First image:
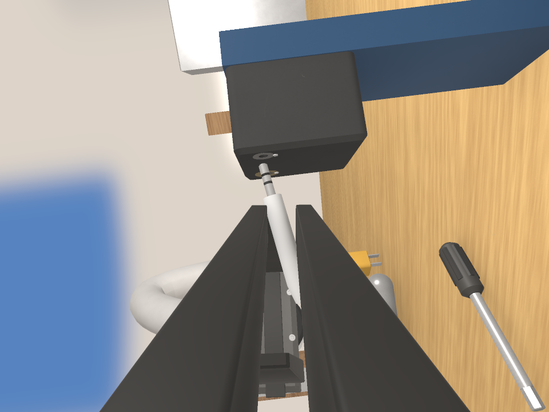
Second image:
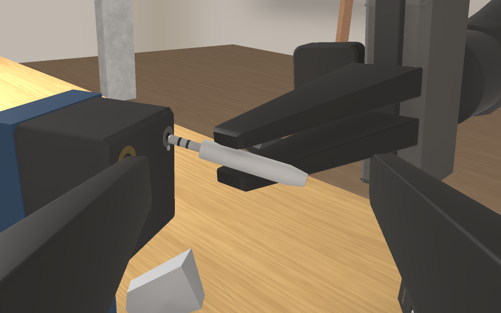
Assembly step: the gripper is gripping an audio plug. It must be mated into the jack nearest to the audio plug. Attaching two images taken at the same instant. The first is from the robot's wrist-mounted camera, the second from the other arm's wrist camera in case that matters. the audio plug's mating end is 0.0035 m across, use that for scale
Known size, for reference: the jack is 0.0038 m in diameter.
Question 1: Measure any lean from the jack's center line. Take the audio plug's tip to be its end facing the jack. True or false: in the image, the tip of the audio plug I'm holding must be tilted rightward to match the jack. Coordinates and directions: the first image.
True
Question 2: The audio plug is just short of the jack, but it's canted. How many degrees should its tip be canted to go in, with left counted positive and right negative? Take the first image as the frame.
-9°
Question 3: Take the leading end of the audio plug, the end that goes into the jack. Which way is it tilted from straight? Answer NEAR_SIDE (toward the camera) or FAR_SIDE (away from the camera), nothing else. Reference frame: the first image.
FAR_SIDE
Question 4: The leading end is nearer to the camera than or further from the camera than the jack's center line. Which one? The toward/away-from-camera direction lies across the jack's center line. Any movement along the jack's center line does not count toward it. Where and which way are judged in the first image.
Further
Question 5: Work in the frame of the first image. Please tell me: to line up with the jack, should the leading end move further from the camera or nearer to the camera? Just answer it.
Nearer
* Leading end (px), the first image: x=262, y=164
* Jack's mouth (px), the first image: x=263, y=156
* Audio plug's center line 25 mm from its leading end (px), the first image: x=279, y=223
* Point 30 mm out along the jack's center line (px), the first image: x=272, y=232
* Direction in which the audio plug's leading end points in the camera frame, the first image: [-0.27, -0.94, 0.20]
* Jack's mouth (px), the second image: x=167, y=136
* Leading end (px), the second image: x=169, y=138
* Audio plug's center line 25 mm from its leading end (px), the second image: x=229, y=156
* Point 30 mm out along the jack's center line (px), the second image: x=239, y=148
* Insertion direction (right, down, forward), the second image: [-0.95, -0.16, 0.28]
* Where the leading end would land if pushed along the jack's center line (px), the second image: x=163, y=137
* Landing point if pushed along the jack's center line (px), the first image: x=261, y=158
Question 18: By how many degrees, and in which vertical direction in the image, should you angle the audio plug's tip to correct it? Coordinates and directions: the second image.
7° down
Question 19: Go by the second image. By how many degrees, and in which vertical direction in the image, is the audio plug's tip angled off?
7° up
